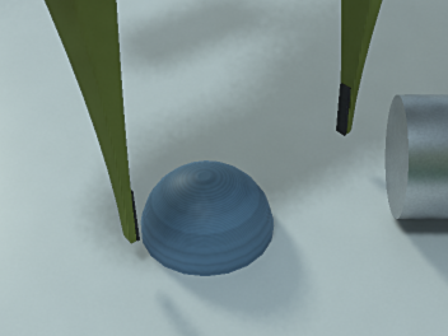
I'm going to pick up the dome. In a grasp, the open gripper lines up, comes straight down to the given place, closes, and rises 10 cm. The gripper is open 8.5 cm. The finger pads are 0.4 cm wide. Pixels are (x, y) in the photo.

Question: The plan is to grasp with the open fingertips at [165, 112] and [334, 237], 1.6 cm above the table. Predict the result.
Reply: It slips out as the fingers close.
